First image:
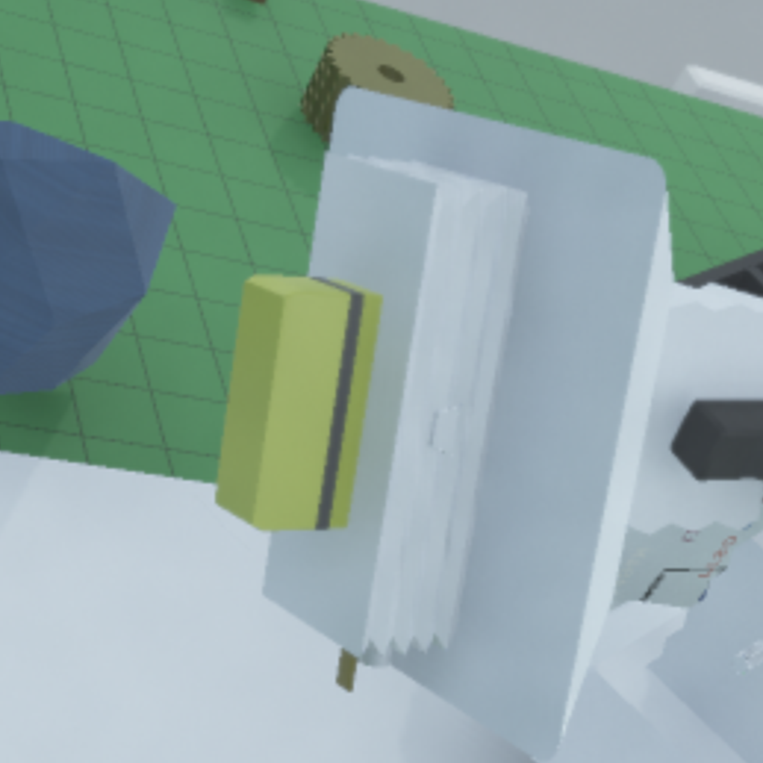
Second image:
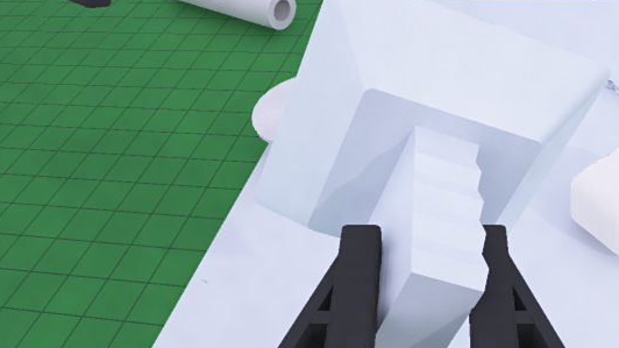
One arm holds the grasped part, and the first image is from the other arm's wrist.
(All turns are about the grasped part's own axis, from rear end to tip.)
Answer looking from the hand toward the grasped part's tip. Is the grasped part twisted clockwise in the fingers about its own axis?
yes
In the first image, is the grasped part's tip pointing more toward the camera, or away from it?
toward
